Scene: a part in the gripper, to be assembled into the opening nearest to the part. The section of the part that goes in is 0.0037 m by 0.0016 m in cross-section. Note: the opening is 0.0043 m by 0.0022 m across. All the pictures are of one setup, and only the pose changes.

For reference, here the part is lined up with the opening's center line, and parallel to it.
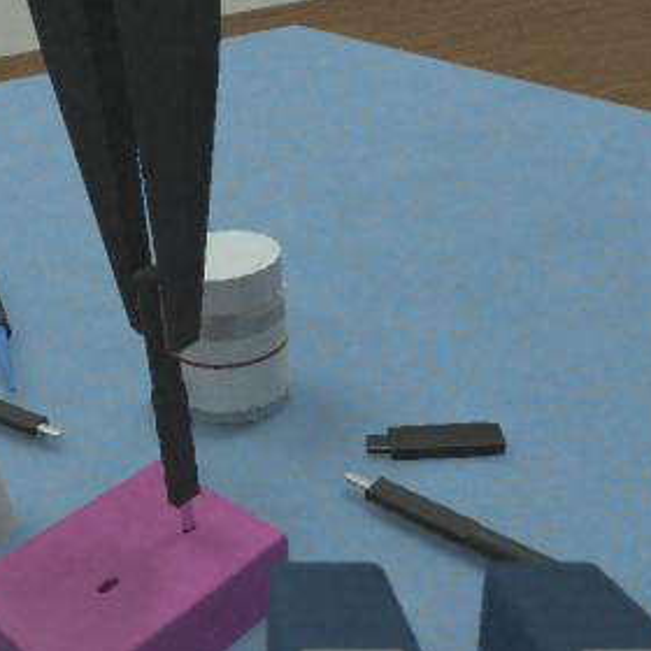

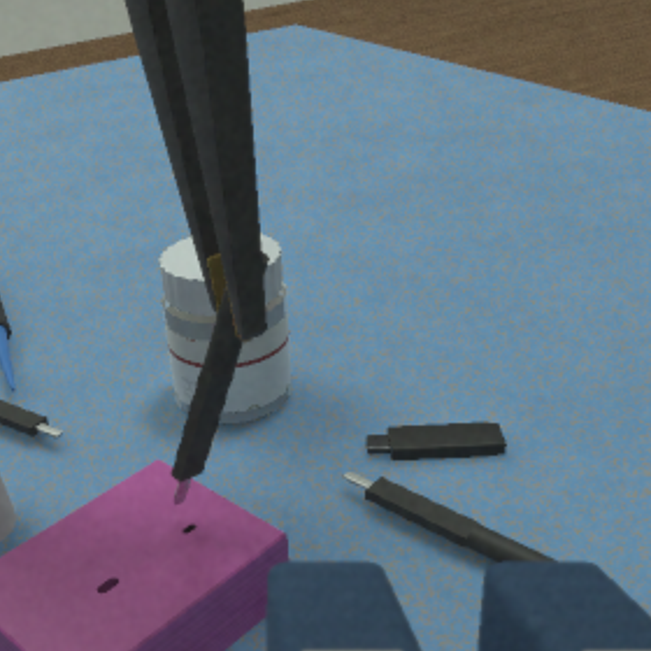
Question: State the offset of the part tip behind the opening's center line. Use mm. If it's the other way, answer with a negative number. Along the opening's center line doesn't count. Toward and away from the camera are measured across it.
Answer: 3.5

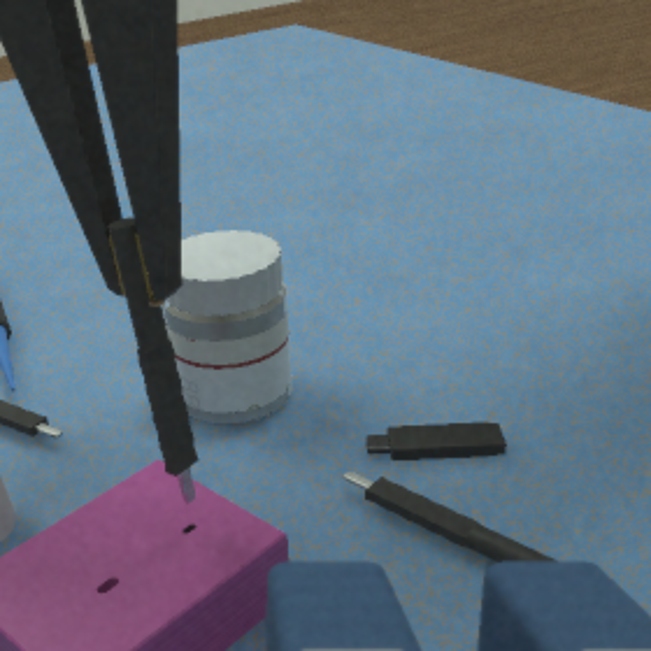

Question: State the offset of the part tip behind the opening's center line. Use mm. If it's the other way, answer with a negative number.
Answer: -0.7

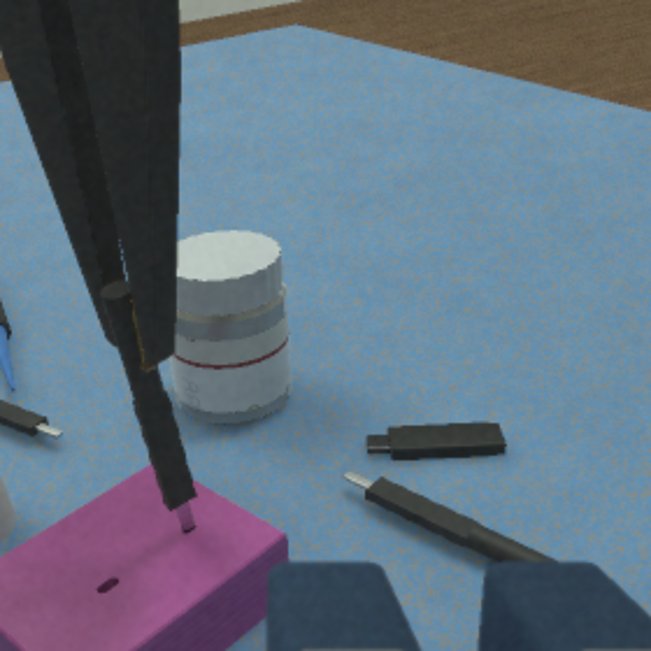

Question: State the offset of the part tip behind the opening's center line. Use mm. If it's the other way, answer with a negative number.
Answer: 0.1

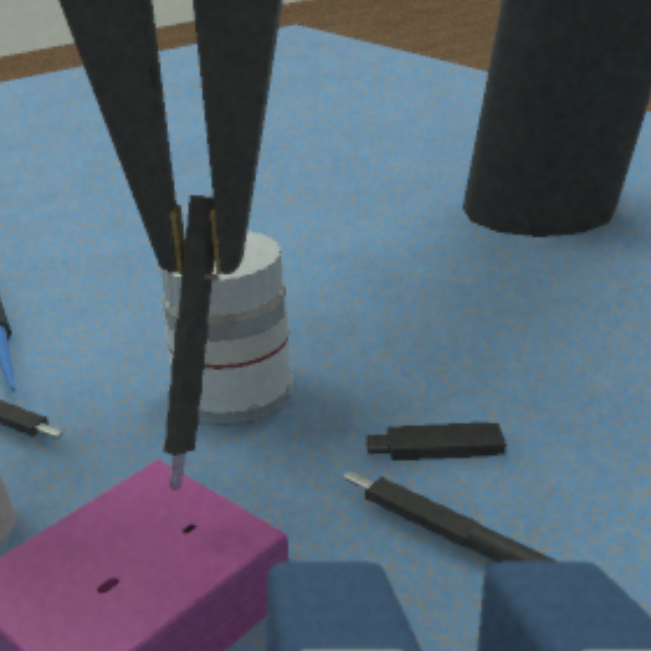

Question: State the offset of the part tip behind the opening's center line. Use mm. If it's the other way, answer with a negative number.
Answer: 2.4

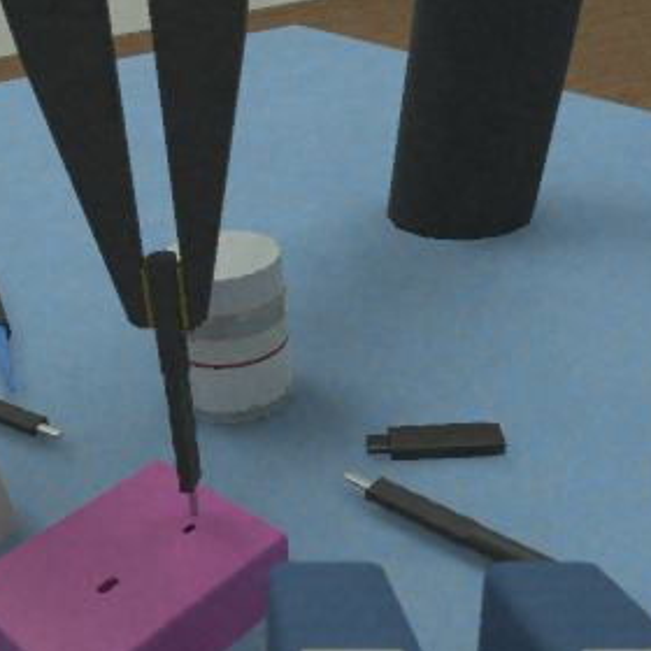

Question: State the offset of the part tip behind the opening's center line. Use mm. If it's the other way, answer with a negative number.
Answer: 4.7

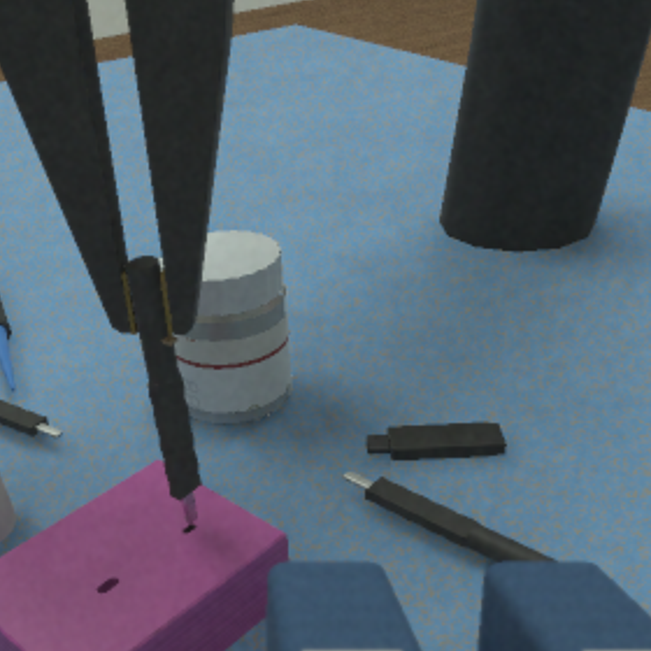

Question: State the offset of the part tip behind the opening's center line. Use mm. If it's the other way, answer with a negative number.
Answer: 0.6

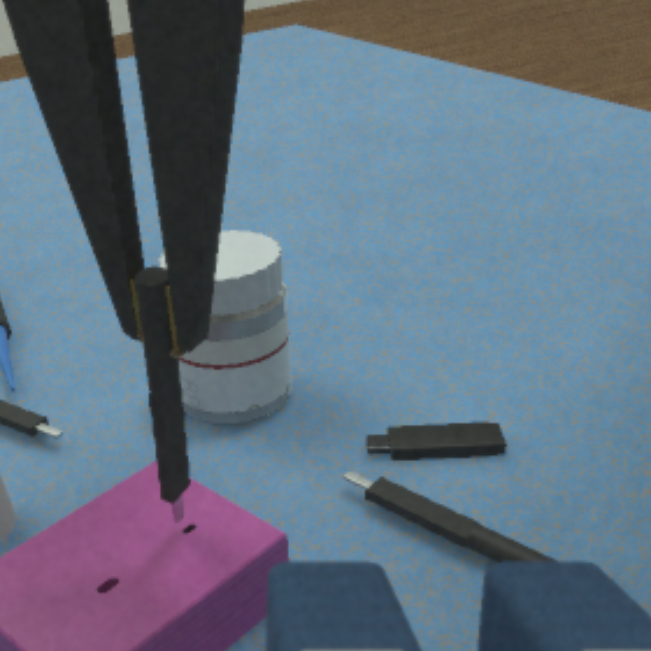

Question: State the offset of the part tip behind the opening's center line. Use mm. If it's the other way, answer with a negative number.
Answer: 0.0
